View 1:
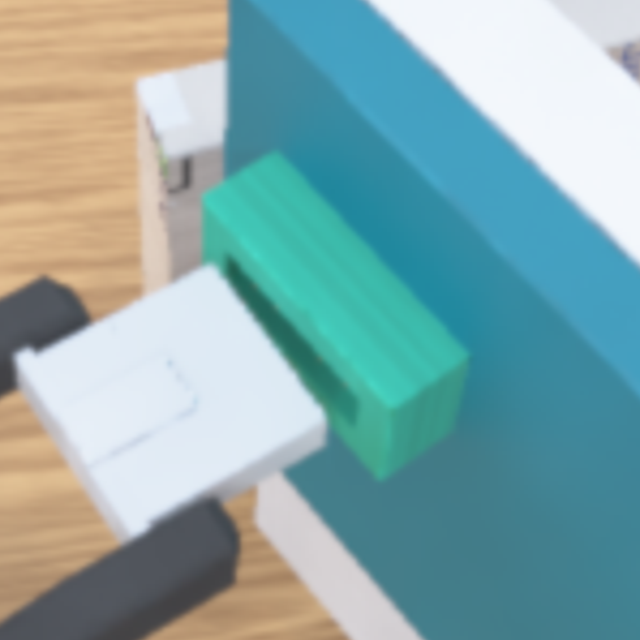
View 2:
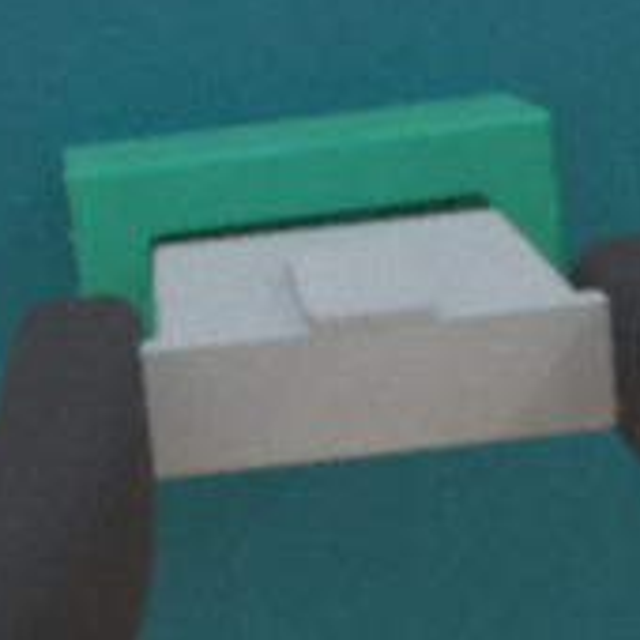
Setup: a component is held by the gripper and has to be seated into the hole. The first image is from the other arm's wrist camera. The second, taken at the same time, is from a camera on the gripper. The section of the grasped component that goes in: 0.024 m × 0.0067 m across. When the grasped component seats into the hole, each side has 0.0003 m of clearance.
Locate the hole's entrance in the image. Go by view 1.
[289, 339]

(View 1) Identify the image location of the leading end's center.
[268, 352]

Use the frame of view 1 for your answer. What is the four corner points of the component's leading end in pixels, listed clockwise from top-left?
[211, 260], [329, 417], [325, 446], [211, 292]

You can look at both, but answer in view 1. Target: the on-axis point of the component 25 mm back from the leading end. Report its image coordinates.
[73, 459]

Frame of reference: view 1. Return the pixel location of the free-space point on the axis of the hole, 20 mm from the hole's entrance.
[144, 432]

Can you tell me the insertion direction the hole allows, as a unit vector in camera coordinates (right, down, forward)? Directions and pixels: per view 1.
[0.78, -0.48, 0.41]

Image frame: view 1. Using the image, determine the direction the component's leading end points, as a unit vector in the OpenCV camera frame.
[0.82, -0.43, 0.37]

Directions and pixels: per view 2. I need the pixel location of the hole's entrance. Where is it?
[324, 262]

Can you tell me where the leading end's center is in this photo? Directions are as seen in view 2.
[330, 274]

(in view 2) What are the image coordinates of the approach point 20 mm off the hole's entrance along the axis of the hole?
[385, 339]

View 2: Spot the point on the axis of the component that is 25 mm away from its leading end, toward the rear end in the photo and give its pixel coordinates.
[380, 389]

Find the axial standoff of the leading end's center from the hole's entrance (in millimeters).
3.0 mm

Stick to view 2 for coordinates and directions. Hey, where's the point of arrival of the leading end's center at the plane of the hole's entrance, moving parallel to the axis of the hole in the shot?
[323, 264]

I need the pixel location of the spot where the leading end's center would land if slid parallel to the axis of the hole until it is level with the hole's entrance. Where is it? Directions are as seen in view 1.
[288, 339]

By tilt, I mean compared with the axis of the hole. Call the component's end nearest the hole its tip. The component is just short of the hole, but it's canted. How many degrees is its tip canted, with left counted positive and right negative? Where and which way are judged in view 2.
-4°

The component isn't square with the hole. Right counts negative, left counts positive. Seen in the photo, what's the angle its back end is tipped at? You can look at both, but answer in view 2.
4°

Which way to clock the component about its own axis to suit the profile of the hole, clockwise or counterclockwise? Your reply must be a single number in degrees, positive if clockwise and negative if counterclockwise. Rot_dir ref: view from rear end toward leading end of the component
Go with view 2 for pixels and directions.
0

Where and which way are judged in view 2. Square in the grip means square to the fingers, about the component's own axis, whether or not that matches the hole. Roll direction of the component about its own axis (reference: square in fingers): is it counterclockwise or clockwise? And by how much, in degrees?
0 degrees
